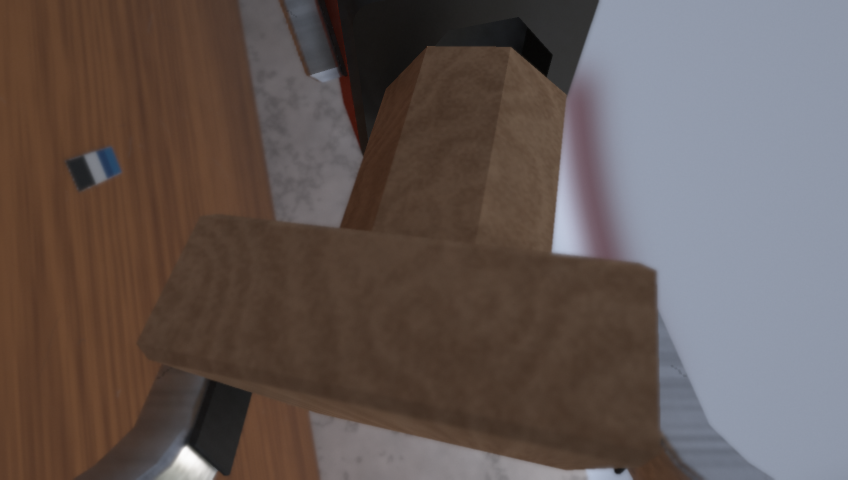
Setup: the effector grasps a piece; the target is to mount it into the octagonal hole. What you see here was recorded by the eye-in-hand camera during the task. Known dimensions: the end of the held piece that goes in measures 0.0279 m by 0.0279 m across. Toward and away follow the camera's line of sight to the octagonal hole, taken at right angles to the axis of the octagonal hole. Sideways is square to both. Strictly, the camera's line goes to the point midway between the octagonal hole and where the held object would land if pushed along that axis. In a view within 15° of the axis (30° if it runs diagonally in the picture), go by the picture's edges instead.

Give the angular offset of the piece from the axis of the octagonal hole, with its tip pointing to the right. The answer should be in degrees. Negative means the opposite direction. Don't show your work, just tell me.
30.8
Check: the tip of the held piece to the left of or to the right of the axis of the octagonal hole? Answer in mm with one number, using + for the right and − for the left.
-2
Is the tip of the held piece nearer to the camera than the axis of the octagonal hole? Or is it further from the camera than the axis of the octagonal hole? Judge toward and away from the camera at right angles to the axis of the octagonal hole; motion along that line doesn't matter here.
nearer
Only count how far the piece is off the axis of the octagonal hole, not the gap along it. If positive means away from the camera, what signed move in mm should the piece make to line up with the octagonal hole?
+5 mm
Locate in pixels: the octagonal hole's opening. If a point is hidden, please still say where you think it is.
(474, 99)
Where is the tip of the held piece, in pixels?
(474, 118)
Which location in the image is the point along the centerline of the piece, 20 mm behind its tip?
(452, 223)
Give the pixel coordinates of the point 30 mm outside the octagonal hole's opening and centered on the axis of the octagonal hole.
(552, 225)
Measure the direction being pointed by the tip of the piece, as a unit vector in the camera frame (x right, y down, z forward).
[0.21, -0.88, 0.43]
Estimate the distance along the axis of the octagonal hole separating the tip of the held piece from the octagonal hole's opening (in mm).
9
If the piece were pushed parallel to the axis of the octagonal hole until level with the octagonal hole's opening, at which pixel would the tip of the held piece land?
(455, 86)
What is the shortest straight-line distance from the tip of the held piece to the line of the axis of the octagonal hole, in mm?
6
